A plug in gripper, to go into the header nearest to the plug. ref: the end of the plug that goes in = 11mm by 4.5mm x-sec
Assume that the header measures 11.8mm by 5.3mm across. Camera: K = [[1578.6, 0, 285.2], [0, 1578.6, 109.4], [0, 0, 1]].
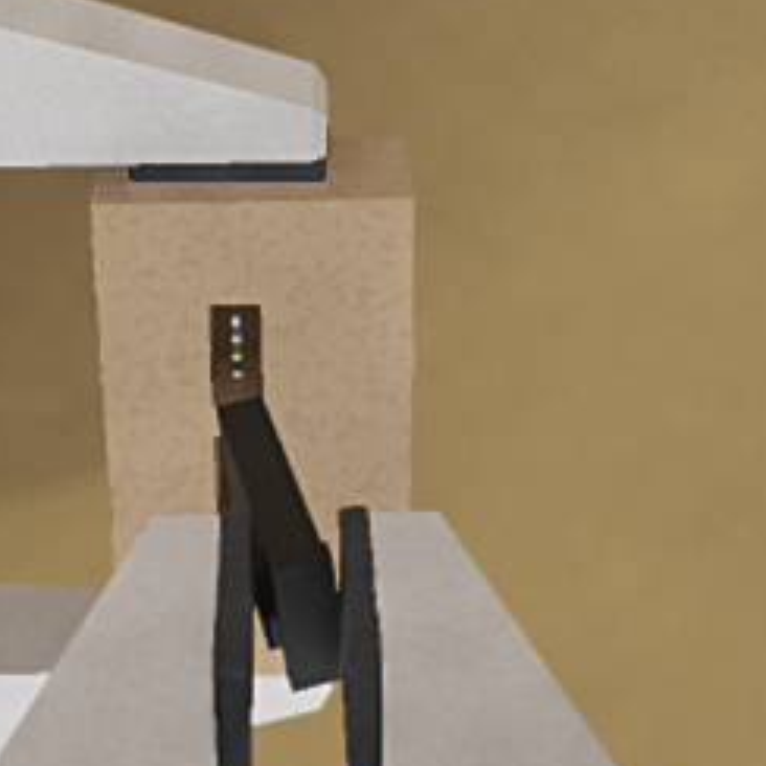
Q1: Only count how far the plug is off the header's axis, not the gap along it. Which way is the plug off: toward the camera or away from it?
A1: Away from the camera, 3.1 mm.
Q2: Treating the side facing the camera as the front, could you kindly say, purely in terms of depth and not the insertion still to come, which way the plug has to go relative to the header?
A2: Toward the front
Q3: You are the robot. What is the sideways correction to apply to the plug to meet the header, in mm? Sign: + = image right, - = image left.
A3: -1.3 mm
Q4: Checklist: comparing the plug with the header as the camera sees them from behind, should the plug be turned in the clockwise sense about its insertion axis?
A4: Yes
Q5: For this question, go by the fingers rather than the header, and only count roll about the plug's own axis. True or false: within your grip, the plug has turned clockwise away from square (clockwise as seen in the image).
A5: False
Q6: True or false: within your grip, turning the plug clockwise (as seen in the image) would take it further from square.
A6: False
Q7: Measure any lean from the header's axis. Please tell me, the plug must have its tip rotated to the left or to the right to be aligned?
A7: To the right.
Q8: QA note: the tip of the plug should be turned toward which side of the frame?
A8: Right
